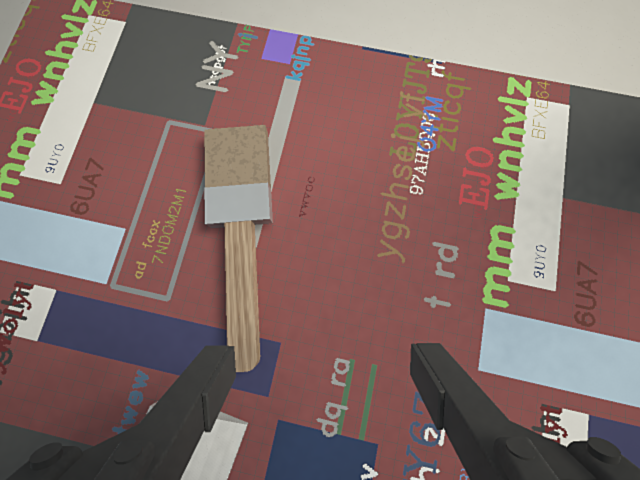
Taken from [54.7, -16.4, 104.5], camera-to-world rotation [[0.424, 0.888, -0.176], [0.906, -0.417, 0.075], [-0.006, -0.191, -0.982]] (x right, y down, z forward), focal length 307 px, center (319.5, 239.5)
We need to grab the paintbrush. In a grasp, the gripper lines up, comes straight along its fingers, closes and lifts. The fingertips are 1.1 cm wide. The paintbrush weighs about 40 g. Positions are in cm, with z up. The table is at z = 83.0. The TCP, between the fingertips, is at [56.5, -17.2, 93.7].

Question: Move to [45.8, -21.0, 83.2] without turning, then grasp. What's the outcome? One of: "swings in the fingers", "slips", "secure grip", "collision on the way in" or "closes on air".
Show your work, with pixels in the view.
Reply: Open fingertips: [171, 213] and [251, 212]
Their height above the table: 0.2 cm
Way in: a finger hits the paintbrush at [248, 220].
Answer: collision on the way in

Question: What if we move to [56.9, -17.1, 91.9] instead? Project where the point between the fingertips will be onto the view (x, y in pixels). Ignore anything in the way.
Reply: [329, 359]

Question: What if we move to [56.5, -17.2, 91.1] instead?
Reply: [322, 347]
